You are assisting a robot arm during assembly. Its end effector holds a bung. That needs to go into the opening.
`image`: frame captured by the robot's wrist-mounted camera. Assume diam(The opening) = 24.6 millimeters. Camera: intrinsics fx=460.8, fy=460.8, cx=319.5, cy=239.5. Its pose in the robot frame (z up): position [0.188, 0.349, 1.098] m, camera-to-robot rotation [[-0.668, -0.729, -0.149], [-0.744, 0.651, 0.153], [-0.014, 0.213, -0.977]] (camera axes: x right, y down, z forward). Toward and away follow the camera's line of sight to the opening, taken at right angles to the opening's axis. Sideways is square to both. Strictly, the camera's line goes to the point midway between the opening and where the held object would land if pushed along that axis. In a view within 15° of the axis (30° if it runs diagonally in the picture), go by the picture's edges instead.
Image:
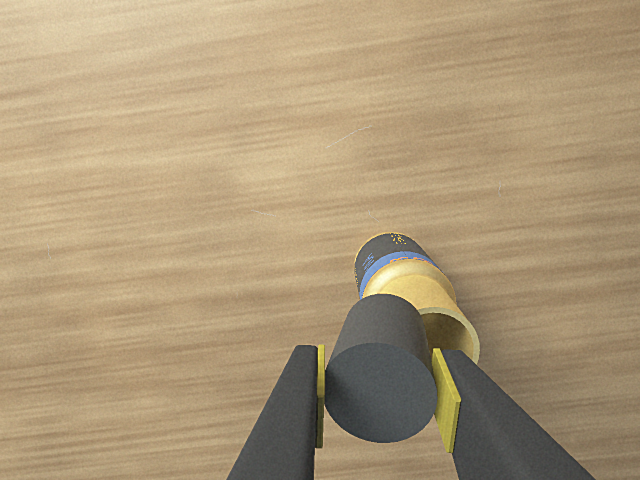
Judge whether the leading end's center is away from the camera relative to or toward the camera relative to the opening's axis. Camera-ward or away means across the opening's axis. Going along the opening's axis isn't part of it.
toward
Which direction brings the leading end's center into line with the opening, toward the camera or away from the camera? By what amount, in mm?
away, 13 mm
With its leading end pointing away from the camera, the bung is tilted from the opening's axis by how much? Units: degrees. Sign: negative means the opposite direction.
0
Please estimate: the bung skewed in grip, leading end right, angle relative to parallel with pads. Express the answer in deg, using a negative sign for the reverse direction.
+9
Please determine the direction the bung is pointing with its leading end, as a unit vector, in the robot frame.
[-0.06, -0.17, -0.98]
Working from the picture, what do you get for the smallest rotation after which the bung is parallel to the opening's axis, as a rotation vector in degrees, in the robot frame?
[10, -3, 0]
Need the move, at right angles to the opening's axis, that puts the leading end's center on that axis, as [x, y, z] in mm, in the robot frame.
[-16.1, -5.5, 0.0]
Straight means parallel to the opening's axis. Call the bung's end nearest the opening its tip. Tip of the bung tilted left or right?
Right
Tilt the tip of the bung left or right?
Left
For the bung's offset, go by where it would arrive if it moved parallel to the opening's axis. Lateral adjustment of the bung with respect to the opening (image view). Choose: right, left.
Right
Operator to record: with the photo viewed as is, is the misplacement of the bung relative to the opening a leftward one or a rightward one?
Leftward
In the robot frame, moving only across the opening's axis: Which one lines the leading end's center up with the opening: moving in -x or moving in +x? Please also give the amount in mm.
-x, 16 mm
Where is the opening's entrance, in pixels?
[431, 351]
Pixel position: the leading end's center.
[384, 330]
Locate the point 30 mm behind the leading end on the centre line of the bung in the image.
[378, 392]
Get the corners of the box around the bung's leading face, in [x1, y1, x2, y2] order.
[344, 293, 424, 365]
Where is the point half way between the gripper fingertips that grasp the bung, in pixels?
[377, 369]
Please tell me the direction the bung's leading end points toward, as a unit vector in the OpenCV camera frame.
[0.18, -0.28, 0.94]
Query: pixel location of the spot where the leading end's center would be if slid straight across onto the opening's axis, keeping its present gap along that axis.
[434, 357]
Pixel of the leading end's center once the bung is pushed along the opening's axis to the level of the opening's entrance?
[382, 325]
